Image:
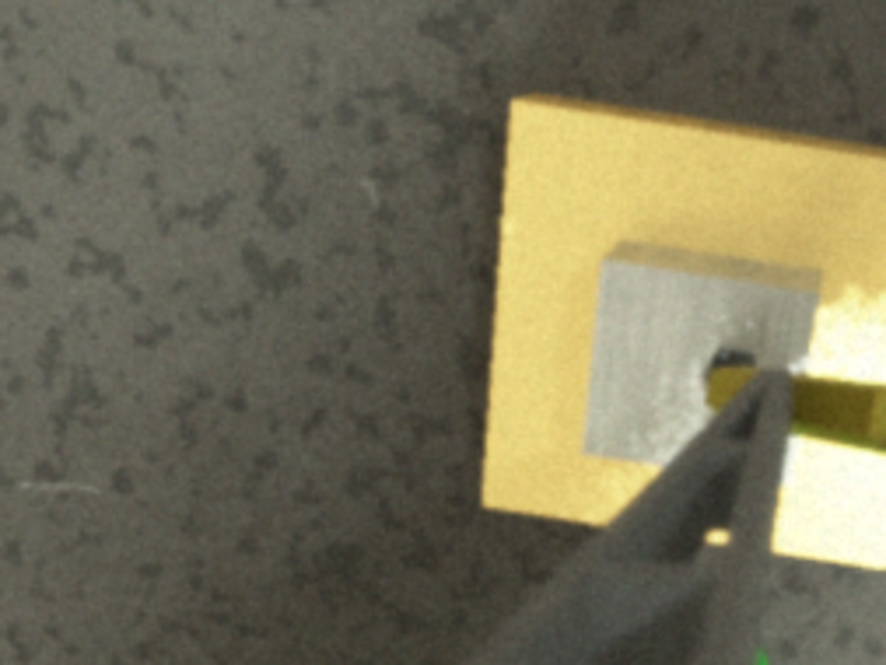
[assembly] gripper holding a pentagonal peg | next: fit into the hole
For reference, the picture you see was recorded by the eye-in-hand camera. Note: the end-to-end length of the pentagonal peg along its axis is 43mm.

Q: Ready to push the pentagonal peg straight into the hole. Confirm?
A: Not yet. Swing the pentagonal peg's back end 24° left and 23° away from the camera, pivoting on its tip. Roll it 8° clockwise, as seen from its back end. Move the pentagonal peg 1.0 mm towards the camera. Then slide it straight in.
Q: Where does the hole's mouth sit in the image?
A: (733, 375)
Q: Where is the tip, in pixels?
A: (727, 392)
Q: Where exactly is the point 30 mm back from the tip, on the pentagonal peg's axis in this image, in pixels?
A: (837, 410)
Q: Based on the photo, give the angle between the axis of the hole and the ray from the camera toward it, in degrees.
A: 19°
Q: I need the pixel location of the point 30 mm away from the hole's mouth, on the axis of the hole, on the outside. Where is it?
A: (707, 456)
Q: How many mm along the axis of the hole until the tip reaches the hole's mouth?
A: 4.2 mm
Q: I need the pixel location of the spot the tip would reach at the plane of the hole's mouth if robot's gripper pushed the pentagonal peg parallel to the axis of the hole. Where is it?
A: (730, 382)
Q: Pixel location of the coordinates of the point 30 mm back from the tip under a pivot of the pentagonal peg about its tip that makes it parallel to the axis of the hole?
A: (699, 479)
